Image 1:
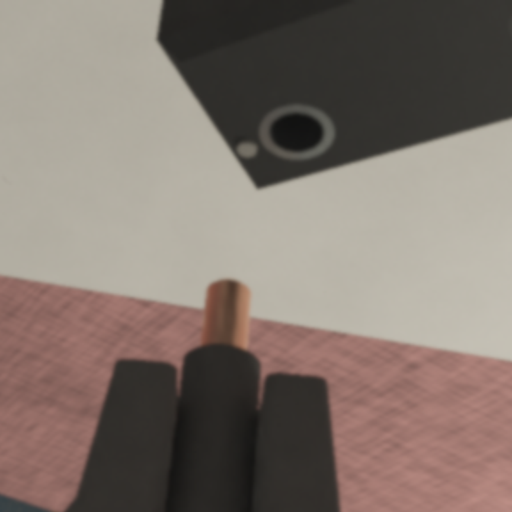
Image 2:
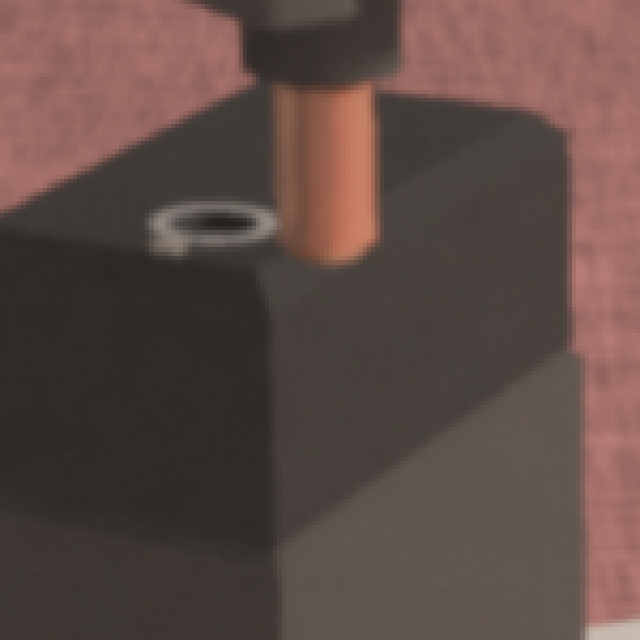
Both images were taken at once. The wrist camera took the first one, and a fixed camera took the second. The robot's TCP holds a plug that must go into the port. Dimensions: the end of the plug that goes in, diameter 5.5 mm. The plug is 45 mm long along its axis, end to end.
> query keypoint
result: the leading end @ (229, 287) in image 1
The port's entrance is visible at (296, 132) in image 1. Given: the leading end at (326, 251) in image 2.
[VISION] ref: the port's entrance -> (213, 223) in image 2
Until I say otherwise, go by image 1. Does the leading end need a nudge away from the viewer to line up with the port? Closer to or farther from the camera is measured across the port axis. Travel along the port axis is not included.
no
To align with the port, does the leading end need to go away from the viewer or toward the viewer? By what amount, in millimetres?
21.1 mm toward
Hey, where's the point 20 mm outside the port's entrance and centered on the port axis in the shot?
(287, 288)
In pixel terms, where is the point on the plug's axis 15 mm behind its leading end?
(219, 395)
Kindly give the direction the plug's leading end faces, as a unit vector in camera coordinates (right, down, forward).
[0.09, -0.88, 0.48]
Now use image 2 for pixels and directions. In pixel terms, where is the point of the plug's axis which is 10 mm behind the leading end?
(322, 82)
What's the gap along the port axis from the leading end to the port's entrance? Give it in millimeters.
5.0 mm
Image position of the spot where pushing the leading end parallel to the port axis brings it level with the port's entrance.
(328, 335)
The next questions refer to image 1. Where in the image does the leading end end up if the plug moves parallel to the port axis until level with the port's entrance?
(232, 254)
